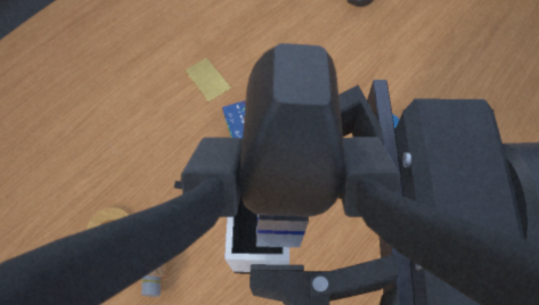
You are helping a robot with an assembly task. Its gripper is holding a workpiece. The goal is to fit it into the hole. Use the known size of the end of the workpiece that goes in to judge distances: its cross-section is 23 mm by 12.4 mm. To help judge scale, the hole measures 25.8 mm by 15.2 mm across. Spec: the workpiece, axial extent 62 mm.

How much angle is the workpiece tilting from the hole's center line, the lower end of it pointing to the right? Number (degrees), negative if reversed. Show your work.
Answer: Lower end at (278, 212)
50 mm back along its center line: (295, 111)
If it were straight, that would be at (271, 128)
The difference has a component of 25.9 px to the right
At about 5.04 px/mm, that's 25.9 / 5.04 = 5.1 mm
Its top leans asin(5.1 / 50) = 6° that way, so its lower end points to the left
=> -6
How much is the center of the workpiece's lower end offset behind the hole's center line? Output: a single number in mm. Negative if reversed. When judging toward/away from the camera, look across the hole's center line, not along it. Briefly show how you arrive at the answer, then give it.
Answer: Lower end at (278, 212), hole at (258, 213)
Gap along the axis ≈ 1.6 mm
Pushed straight in, it lands at (278, 214)
Its miss has a component of 3.5 px toward the viewer
Scale that way ≈ 3.08 px/mm
Offset = 3.5 / 3.08 = 1.1 mm
=> -1.1
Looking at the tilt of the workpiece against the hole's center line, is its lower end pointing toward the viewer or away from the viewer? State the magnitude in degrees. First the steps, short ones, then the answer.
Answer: If it were straight, the workpiece would be seen about 19° from end-on
It's seen about 24° from end-on
Its top leans 24 - 19 = 5° away from the viewer, so its lower end points toward the viewer
=> Toward, 5 degrees
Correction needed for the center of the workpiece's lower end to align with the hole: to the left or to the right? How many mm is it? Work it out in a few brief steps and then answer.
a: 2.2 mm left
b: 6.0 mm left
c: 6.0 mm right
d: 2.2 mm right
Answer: Lower end at (278, 212), hole at (258, 213)
Gap along the axis ≈ 1.6 mm
Pushed straight in, it lands at (278, 214)
Its miss has a component of 19.9 px to the right
Scale that way ≈ 3.3 px/mm
Offset = 19.9 / 3.3 = 6.0 mm
=> b
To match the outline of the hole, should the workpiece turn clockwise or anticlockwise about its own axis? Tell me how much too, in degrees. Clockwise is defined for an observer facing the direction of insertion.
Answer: 0 degrees
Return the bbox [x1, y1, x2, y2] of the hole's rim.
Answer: [231, 174, 283, 254]
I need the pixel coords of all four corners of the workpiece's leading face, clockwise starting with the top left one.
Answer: (259, 179), (297, 181), (298, 246), (257, 245)
